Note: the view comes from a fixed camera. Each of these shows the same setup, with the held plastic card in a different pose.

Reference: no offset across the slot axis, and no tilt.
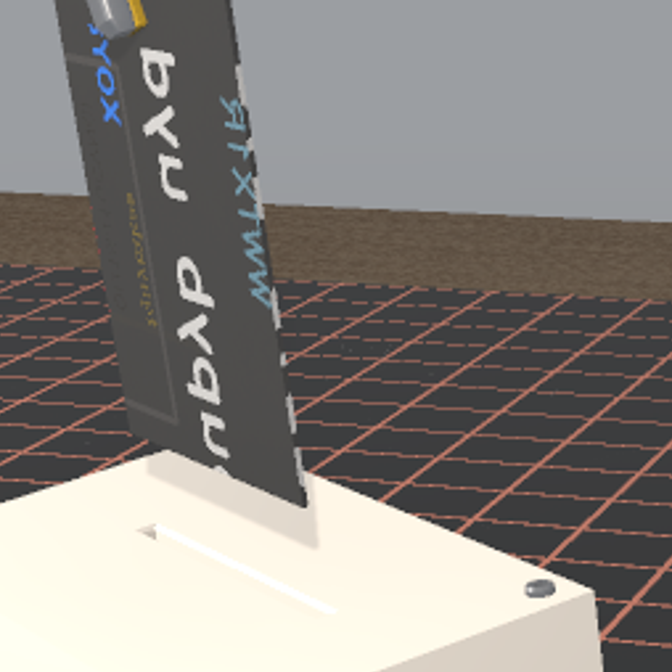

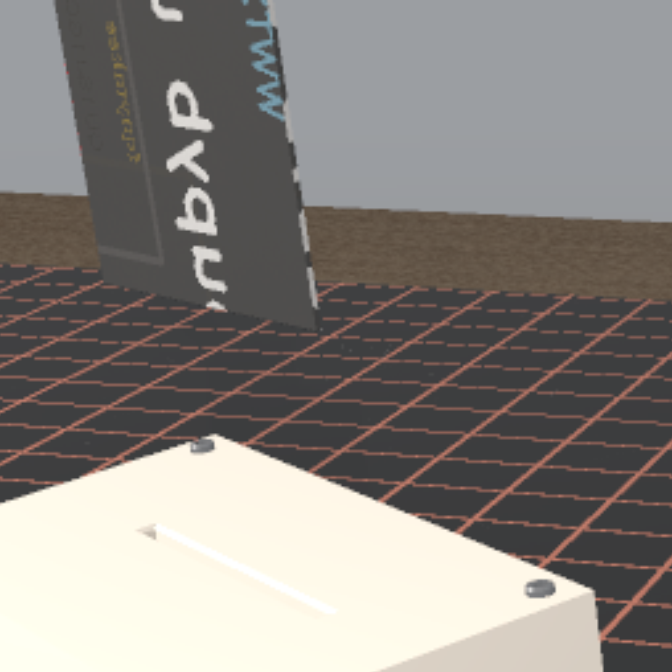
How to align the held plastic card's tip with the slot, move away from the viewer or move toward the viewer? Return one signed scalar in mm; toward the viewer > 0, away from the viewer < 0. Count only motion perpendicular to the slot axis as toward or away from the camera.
-3
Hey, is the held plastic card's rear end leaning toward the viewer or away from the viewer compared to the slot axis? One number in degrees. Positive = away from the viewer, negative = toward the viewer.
0
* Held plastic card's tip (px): (207, 306)

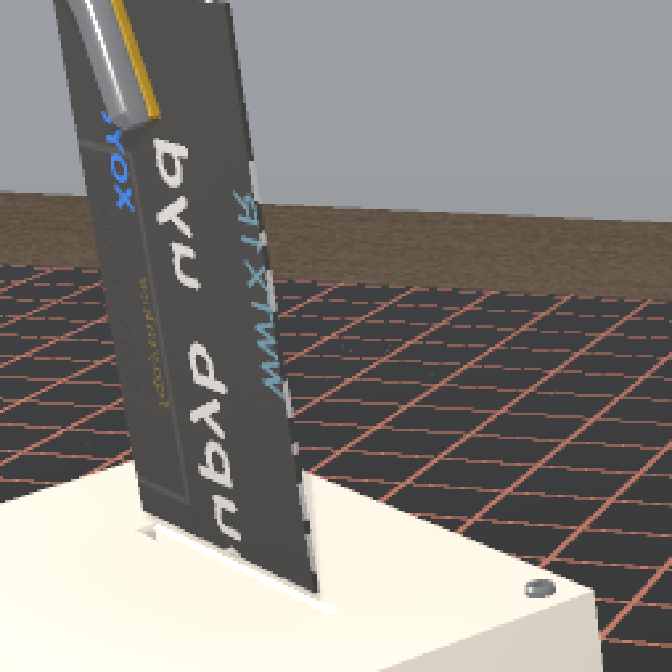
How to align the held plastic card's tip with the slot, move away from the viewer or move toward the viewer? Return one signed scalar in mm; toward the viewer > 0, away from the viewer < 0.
0
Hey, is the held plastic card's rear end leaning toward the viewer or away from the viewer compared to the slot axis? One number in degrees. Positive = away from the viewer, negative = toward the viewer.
0
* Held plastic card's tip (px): (226, 549)

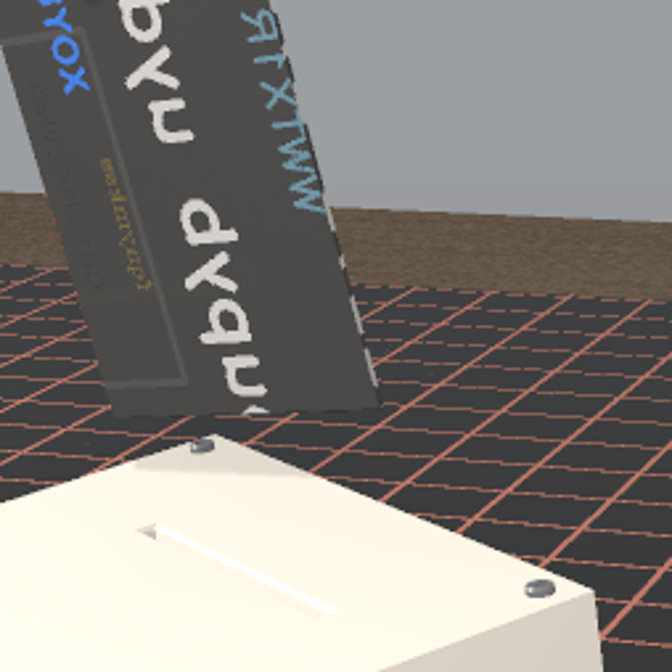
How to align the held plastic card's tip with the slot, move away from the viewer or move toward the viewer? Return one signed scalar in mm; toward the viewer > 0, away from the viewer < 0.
2
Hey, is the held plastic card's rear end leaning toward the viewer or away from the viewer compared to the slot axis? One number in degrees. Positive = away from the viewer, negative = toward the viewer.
2
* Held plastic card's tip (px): (243, 413)

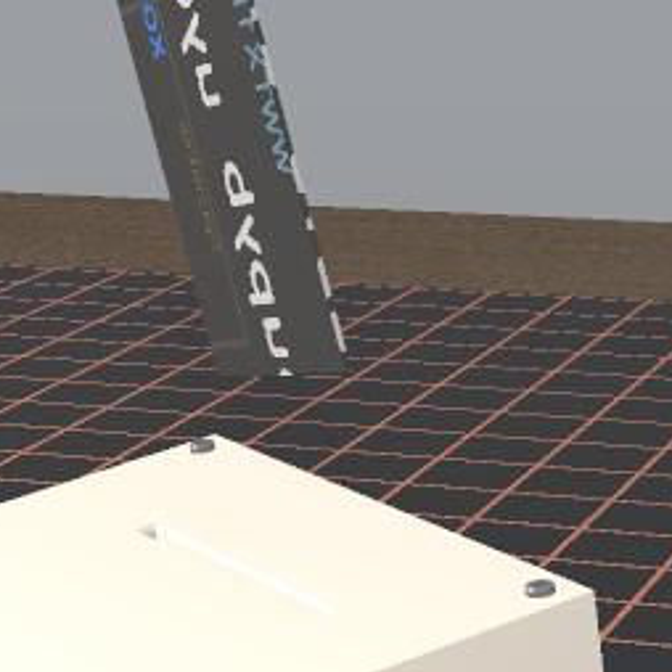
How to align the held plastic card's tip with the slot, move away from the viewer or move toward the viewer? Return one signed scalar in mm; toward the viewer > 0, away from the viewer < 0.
15
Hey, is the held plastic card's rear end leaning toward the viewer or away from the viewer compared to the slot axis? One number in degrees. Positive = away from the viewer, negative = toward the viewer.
12
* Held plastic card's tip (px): (282, 375)

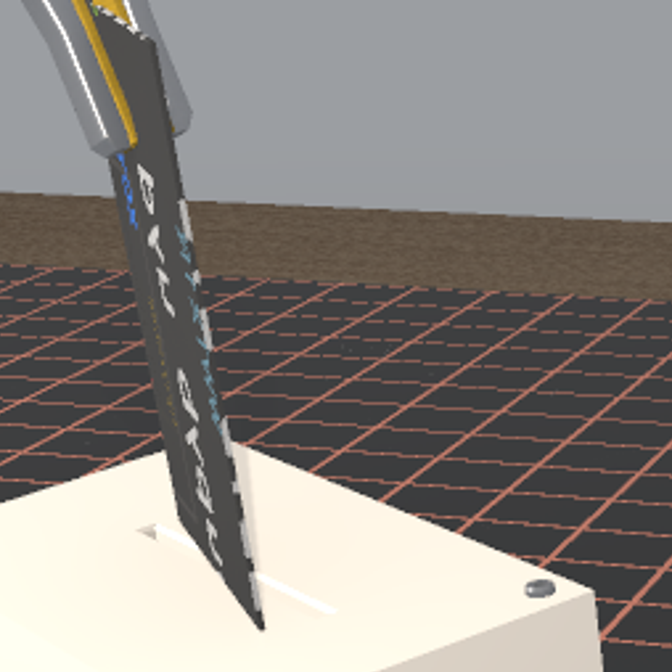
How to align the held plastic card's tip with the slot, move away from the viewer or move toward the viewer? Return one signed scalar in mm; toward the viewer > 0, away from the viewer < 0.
-2
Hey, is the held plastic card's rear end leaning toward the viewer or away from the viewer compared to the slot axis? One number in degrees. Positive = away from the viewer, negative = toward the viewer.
0
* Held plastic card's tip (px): (220, 573)
